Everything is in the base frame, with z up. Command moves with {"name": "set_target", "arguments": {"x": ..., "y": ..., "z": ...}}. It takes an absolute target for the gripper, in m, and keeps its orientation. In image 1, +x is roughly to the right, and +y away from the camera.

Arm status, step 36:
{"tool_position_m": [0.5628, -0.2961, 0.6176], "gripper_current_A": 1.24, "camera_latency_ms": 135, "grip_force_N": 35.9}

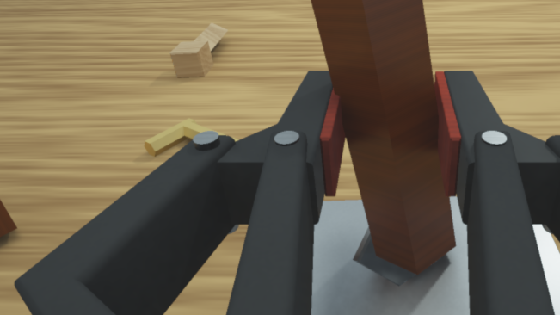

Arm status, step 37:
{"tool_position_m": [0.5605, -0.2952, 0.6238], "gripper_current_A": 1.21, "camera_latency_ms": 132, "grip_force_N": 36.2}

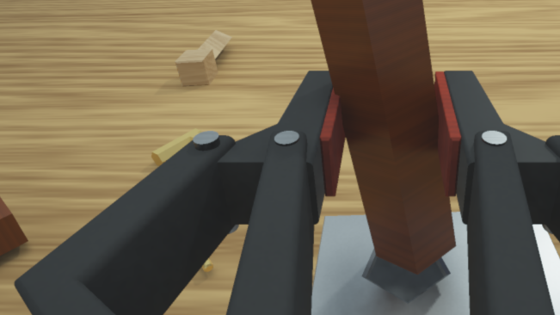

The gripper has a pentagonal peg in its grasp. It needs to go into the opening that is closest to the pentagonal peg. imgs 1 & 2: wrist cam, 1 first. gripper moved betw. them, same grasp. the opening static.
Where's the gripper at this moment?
[0.5605, -0.2952, 0.6238]
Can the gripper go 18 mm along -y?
{"name": "set_target", "arguments": {"x": 0.5605, "y": -0.3132, "z": 0.6238}}
